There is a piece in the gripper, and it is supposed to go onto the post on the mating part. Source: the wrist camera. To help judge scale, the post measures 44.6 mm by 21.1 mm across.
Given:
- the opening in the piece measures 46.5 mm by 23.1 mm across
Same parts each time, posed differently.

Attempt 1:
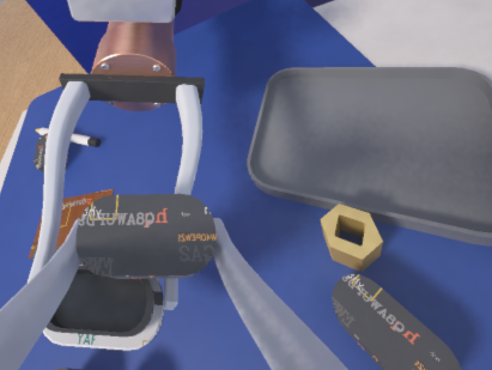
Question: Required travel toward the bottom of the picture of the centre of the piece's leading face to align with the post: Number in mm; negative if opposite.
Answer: 19.2

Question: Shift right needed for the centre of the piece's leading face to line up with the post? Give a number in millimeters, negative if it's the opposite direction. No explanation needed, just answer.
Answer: -20.9

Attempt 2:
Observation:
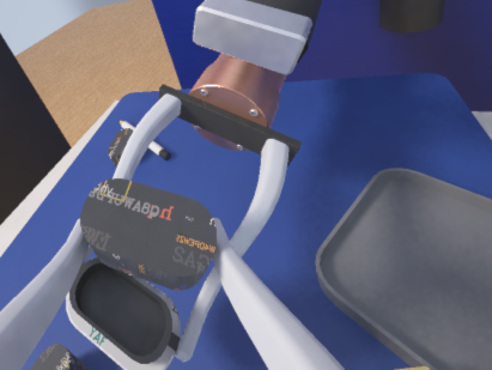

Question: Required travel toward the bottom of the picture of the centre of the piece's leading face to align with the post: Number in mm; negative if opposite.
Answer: 19.7

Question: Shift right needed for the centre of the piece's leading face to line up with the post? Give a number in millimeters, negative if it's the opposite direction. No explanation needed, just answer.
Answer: -11.7
